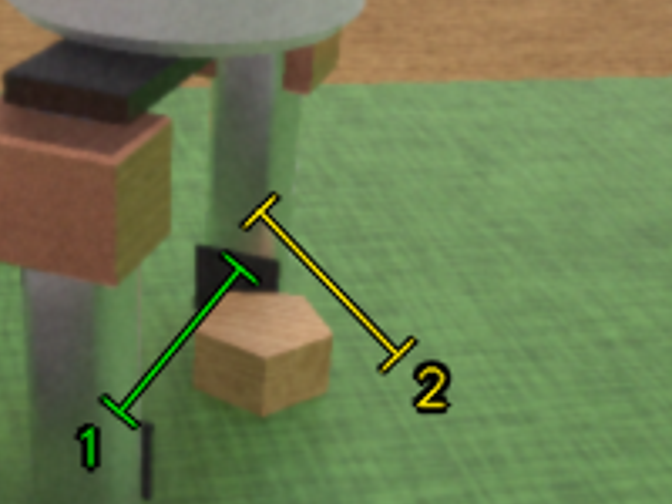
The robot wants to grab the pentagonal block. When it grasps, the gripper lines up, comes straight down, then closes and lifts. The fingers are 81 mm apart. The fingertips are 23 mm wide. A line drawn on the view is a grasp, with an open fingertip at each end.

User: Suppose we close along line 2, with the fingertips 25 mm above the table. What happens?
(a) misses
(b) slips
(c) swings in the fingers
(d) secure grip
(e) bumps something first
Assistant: a
